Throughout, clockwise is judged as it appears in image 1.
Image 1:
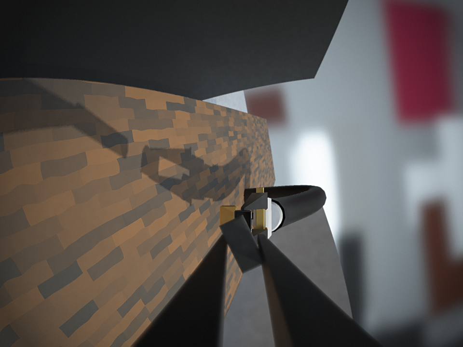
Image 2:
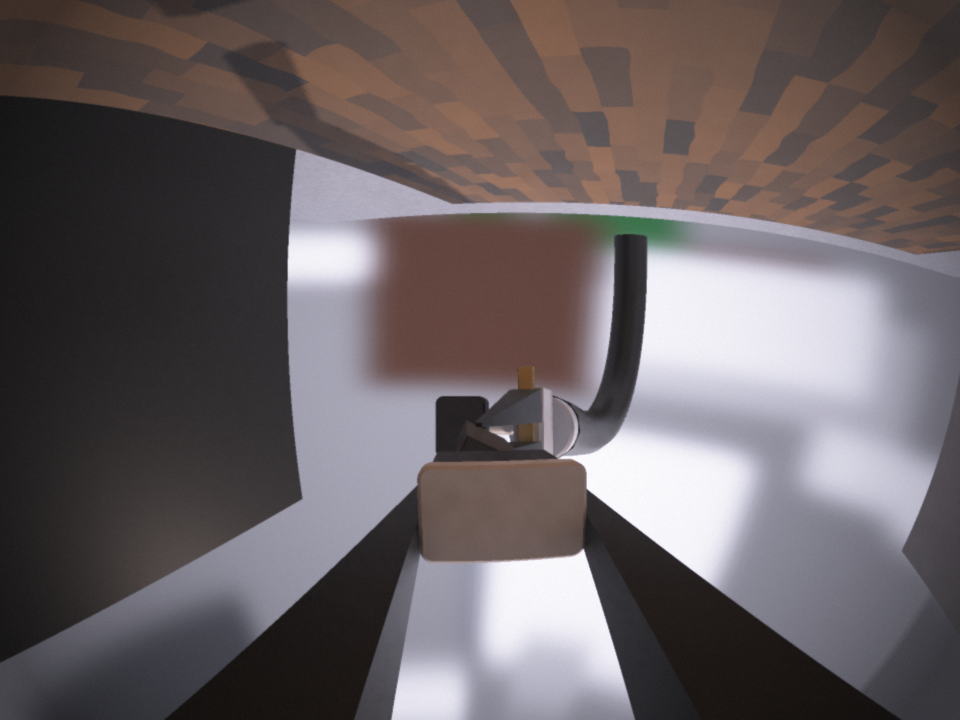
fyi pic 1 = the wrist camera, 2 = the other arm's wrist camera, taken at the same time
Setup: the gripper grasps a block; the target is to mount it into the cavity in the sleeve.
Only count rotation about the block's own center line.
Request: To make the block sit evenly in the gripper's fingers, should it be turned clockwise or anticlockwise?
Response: Clockwise
